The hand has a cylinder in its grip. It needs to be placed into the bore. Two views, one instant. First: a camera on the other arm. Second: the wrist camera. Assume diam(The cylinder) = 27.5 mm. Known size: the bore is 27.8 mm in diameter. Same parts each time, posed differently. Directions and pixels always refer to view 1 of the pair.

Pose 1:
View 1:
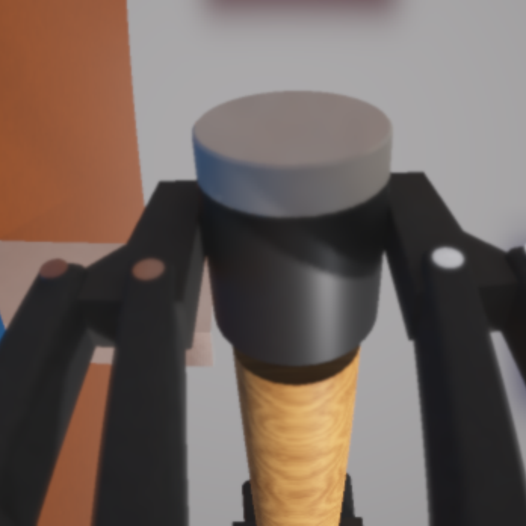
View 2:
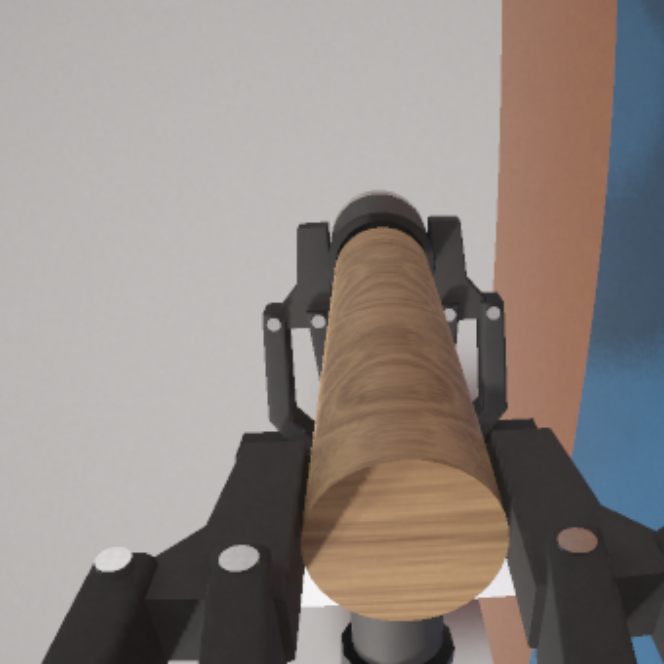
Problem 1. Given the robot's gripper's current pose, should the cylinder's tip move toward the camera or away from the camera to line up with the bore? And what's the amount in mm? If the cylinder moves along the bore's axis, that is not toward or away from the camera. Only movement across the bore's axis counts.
0.0 mm
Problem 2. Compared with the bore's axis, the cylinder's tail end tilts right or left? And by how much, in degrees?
0.0°
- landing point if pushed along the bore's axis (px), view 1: [295, 306]

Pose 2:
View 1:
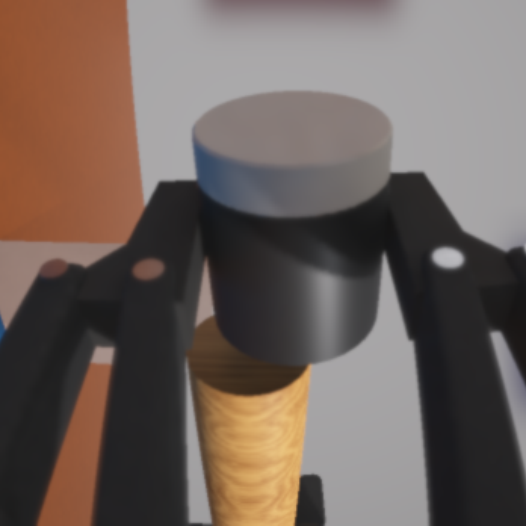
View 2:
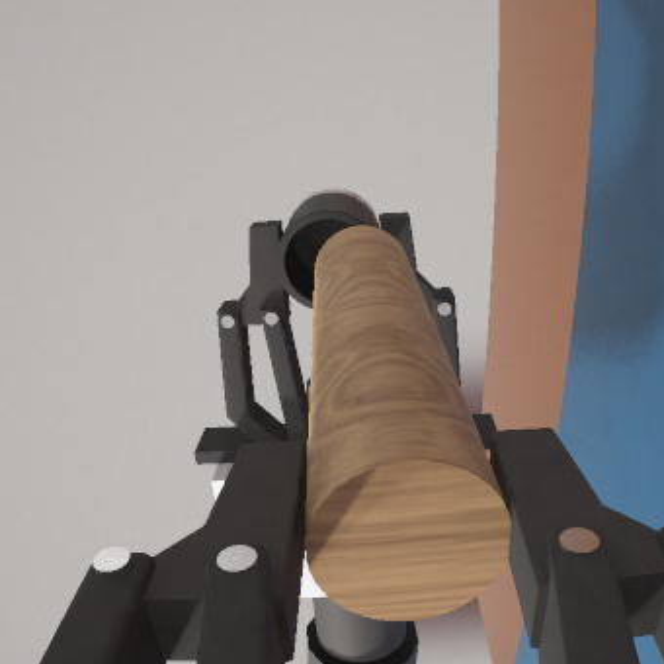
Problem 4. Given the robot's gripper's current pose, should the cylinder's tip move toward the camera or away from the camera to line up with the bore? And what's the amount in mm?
0.5 mm toward
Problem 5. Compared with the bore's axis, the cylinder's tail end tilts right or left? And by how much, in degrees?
3.0° left
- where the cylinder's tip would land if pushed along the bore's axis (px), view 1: [245, 307]

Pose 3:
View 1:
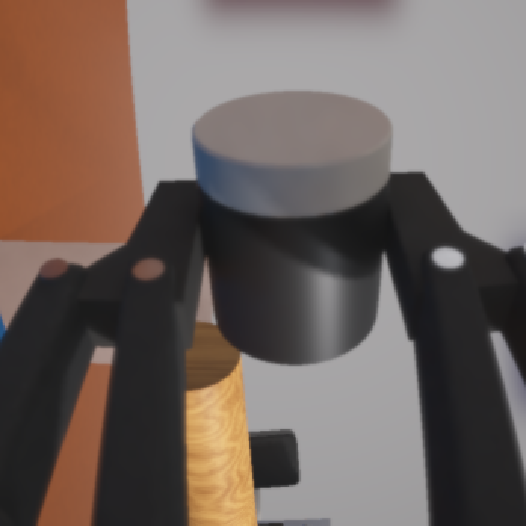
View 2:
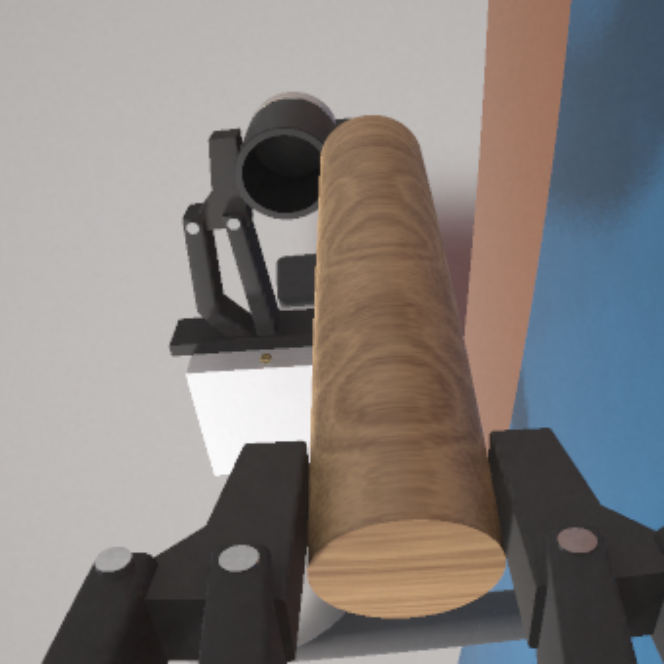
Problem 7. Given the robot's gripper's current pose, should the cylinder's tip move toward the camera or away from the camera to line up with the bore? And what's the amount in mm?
18.2 mm toward
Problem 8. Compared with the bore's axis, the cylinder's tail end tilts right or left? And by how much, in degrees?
1.1° left
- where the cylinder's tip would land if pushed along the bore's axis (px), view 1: [171, 266]

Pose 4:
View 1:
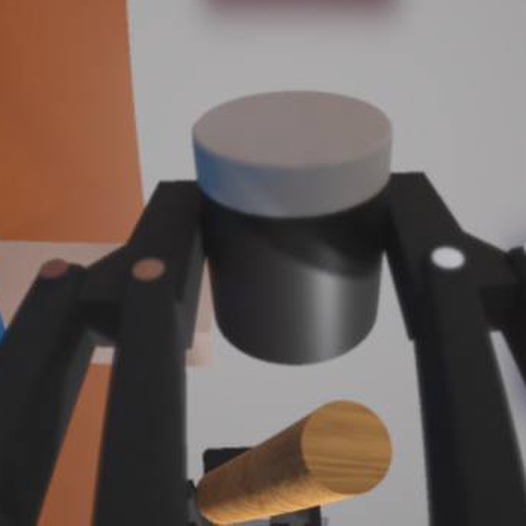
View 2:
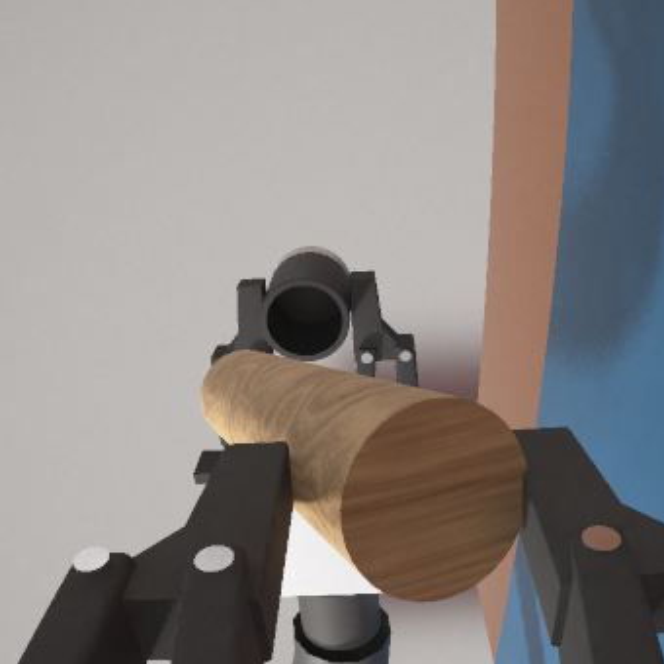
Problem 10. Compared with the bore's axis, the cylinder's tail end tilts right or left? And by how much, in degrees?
24.6° left
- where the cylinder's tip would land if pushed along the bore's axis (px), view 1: [363, 305]

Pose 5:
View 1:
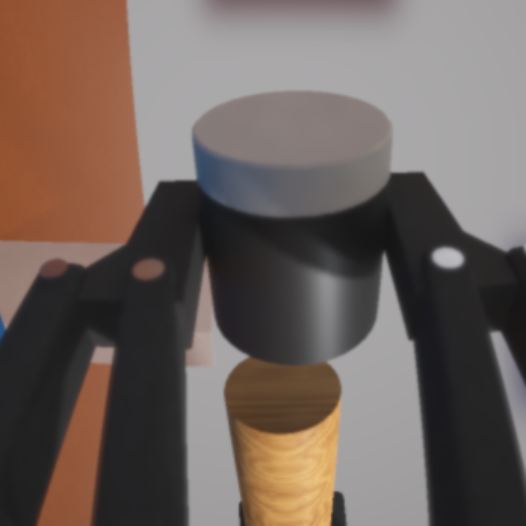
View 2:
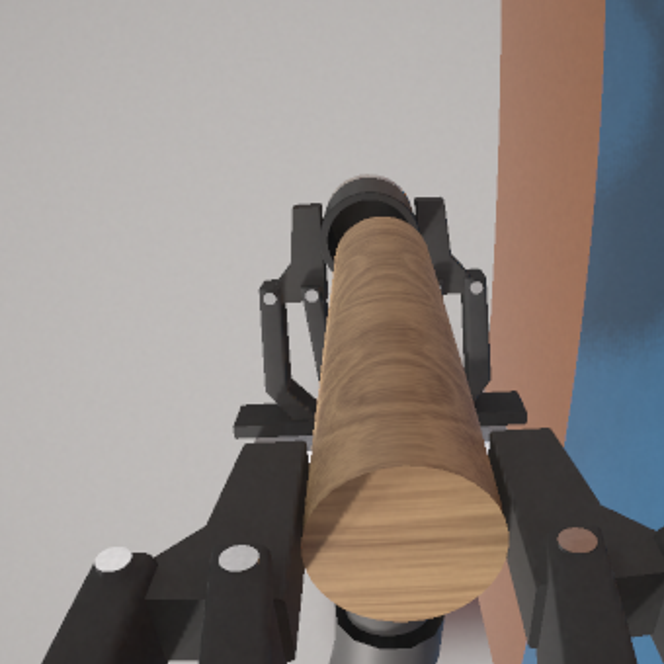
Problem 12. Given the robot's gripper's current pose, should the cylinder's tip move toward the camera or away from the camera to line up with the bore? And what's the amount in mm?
0.1 mm away
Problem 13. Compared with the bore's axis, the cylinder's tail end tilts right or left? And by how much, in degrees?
0.1° right
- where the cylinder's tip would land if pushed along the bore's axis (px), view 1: [279, 307]
